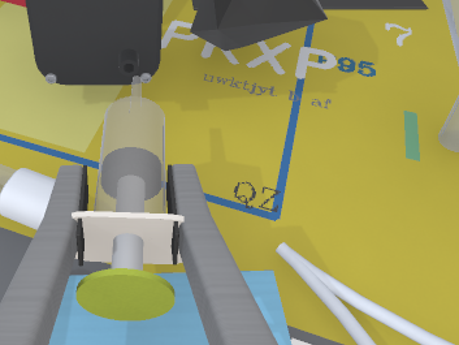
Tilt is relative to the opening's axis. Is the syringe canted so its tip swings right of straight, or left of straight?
Right
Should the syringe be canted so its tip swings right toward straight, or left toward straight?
Left
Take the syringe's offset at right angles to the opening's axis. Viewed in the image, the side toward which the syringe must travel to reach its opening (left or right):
Left
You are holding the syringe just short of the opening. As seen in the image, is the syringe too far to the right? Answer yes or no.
Yes
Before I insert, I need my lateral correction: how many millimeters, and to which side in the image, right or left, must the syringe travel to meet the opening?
2.7 mm, left
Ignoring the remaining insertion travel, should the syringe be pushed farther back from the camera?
Yes.
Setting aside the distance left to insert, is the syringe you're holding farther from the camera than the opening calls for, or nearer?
Nearer
